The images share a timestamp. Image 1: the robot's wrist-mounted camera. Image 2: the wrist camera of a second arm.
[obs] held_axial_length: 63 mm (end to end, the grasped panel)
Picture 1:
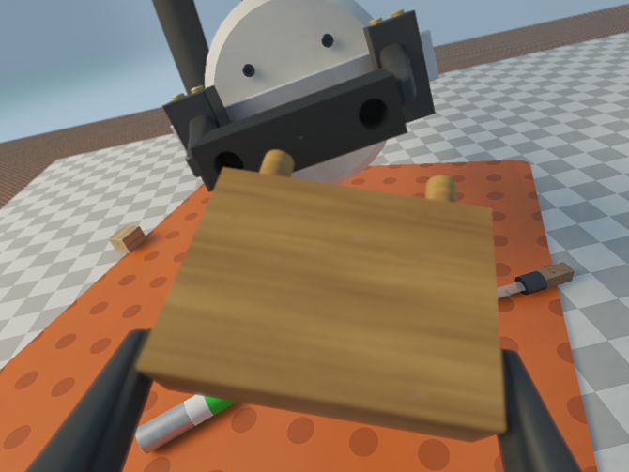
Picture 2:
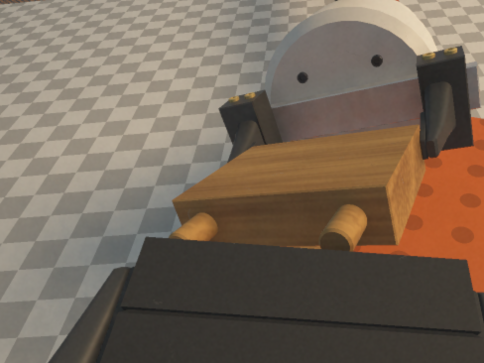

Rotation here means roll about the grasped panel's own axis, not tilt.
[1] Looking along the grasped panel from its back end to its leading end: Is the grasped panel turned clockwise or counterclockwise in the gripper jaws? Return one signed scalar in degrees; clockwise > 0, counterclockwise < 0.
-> 0
